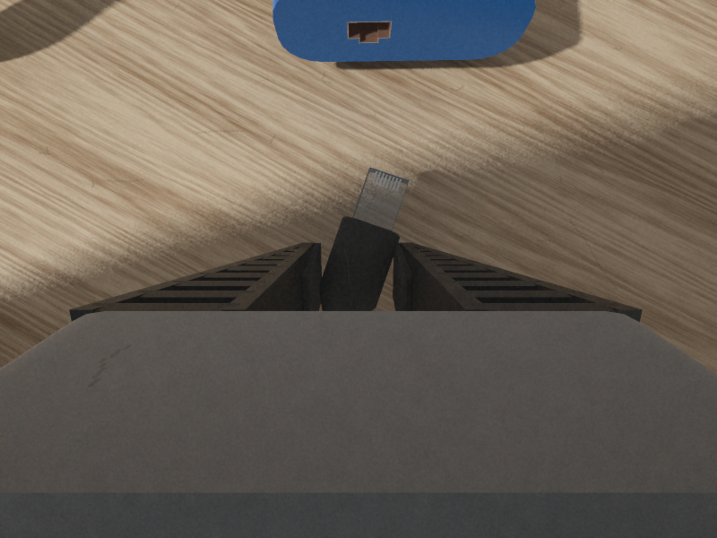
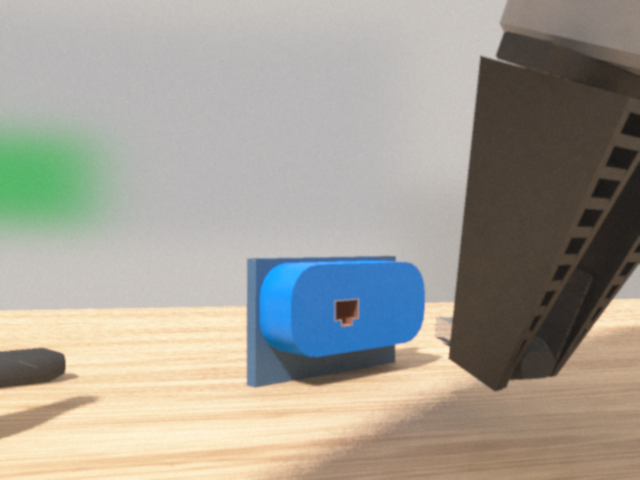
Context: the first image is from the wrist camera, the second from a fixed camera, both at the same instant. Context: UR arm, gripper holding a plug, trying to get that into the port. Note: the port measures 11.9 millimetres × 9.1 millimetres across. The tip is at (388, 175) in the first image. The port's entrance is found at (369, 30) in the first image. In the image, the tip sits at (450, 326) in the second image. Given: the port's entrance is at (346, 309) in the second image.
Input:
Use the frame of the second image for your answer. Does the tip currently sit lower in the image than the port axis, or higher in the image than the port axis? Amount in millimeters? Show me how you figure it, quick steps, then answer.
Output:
Tip at (450, 326), port at (346, 309)
Gap along the axis ≈ 42.8 mm
Pushed straight in, it lands at (356, 315)
Its miss has a component of 4.5 px toward the bottom of the picture
Scale that way ≈ 2.71 px/mm
Offset = 4.5 / 2.71 = 1.7 mm
=> Lower, 1.7 mm
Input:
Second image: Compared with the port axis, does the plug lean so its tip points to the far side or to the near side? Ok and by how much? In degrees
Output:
Far side, 19°
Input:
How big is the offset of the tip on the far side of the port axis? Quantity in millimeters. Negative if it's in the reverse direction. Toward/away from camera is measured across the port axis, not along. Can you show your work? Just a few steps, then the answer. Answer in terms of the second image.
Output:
The second image: tip at (450, 326), port at (346, 309)
The first image: tip at (388, 175), port at (369, 30)
Let g be the gap along the axis, d the offset away from the second image's camera, and s the offset downward in the second image
s ≈ 1.7 mm
In the second image it looks 34.1 mm out along the axis: 0.71 g + 0.7 d = 34.1
In the first image it looks 4.8 mm across the axis (right is positive): 0.98 d - 0.19 s = 4.8
Solving: g = 42.9 mm, d = 5.2 mm
=> 5.2
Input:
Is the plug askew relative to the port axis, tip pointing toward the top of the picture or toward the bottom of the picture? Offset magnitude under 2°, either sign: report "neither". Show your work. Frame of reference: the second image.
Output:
Tip at (450, 326)
30 mm back along its center line: (508, 352)
If it were straight, that would be at (533, 336)
The difference has a component of 18.2 px toward the bottom of the picture
At about 3.47 px/mm, that's 18.2 / 3.47 = 5.2 mm
Its rear end leans asin(5.2 / 30) = 10° that way, so its tip points toward the top of the picture
=> Up
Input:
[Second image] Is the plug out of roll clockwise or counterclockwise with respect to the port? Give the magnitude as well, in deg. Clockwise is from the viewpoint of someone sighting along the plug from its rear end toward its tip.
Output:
0°
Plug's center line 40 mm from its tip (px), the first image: (343, 309)
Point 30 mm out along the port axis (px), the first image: (371, 129)
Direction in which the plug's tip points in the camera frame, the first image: [0.32, -0.95, -0.01]
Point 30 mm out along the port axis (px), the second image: (410, 316)
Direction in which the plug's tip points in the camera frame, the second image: [-0.38, -0.13, 0.91]
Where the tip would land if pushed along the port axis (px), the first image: (385, 35)
